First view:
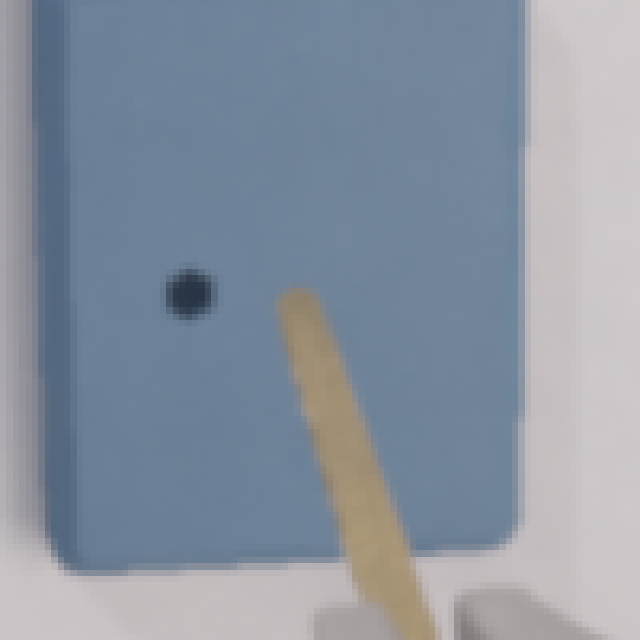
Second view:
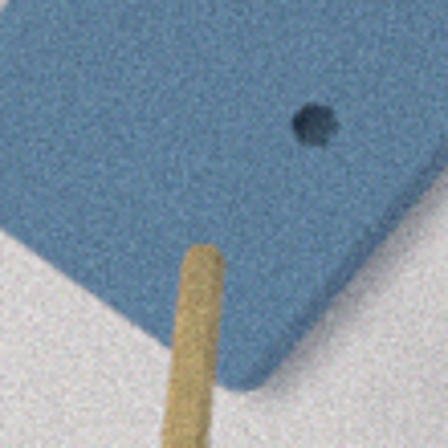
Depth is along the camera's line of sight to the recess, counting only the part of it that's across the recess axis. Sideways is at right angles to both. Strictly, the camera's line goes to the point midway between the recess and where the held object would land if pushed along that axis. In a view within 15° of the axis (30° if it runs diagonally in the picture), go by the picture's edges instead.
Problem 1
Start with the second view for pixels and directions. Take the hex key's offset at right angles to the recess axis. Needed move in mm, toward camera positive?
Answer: 3.3 mm
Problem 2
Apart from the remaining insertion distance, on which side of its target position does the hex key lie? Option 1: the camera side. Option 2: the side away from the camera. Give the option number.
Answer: 2
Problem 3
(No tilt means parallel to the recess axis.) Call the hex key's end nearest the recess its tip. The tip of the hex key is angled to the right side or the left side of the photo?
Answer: It is angled to the left side.
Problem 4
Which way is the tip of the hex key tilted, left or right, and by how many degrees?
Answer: Left, 4.5 degrees
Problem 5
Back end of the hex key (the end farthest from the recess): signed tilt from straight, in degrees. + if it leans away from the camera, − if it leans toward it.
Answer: 3.0°
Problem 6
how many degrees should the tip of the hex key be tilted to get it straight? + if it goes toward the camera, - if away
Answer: -3.0°
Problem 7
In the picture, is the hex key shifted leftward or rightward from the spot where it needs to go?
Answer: It's shifted leftward.
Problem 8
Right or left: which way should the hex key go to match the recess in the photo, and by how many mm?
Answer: Right, 5.2 mm
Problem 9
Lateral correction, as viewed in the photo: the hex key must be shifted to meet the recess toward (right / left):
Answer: Right
